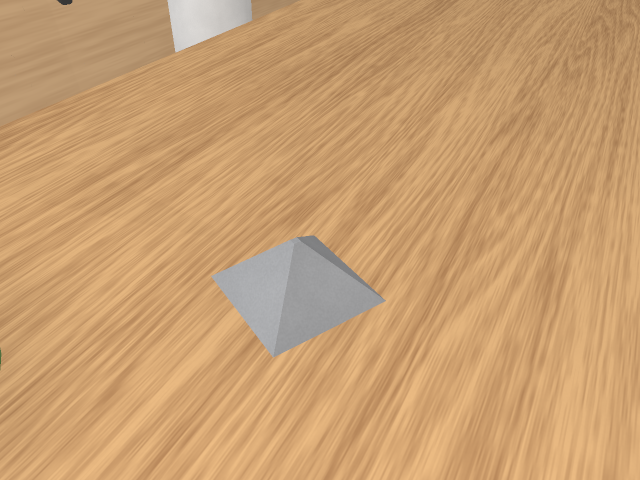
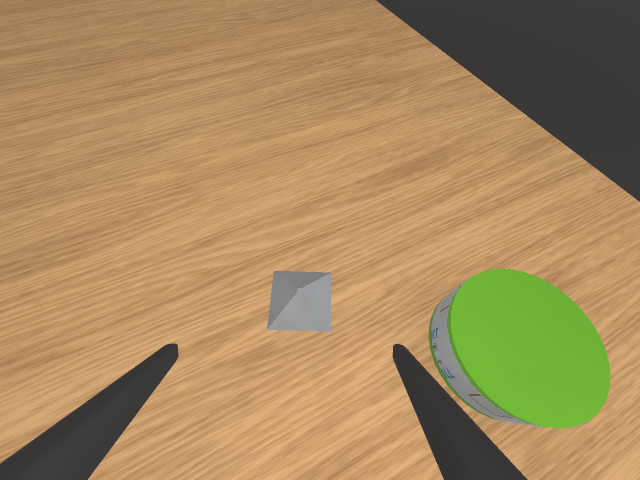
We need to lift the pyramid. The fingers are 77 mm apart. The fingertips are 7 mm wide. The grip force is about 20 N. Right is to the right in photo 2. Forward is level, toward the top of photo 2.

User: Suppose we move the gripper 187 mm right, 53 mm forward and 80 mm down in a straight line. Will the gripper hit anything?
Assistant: Yes.
